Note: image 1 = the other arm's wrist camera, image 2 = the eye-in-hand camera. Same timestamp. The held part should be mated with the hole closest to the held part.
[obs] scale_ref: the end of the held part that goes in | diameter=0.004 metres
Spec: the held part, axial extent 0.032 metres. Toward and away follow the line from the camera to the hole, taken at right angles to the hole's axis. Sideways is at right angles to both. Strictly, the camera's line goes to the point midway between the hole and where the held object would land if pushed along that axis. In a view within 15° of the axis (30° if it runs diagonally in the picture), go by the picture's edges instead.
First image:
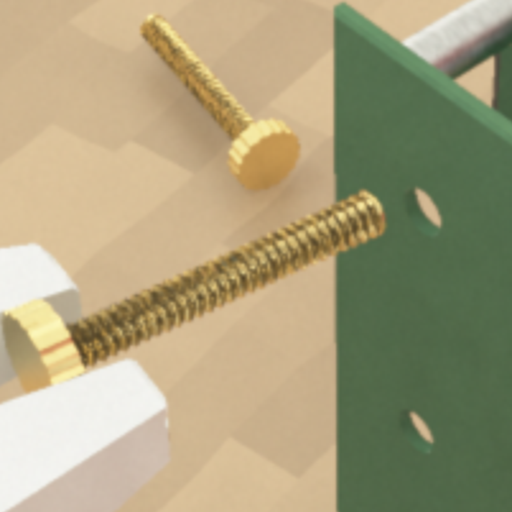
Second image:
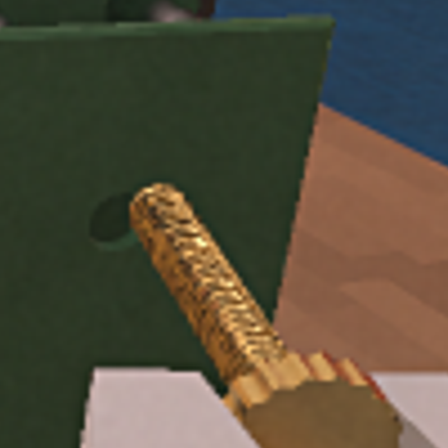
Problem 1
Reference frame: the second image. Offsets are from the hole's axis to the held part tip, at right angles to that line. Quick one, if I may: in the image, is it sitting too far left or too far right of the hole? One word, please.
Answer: right

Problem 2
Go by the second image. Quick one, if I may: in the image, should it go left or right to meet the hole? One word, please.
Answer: left

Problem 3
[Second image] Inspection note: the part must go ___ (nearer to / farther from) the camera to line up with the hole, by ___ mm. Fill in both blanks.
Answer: Farther from, 2.5 mm

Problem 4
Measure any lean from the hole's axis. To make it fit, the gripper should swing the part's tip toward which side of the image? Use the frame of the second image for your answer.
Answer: Left

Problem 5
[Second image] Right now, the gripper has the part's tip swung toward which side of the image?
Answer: Right

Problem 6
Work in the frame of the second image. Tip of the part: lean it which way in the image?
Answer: Left
